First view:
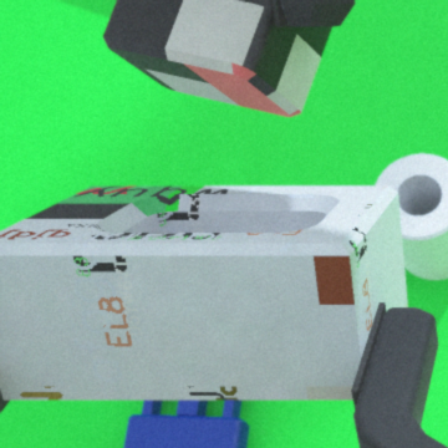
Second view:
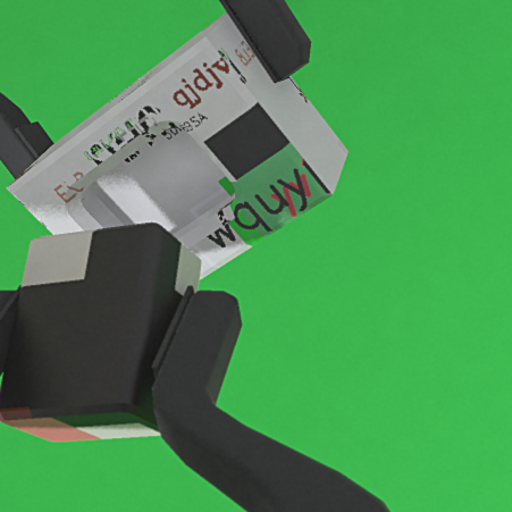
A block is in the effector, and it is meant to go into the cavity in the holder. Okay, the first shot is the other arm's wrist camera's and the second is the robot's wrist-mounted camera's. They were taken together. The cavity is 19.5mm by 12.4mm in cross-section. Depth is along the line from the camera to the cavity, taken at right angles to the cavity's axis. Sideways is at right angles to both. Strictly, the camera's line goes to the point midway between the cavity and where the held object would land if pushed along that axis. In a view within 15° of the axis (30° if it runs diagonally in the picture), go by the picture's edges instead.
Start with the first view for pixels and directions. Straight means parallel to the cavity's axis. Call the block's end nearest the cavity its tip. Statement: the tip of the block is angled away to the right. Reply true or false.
false
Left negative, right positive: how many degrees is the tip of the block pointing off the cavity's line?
-27°
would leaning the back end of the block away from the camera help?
no
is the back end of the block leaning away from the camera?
yes
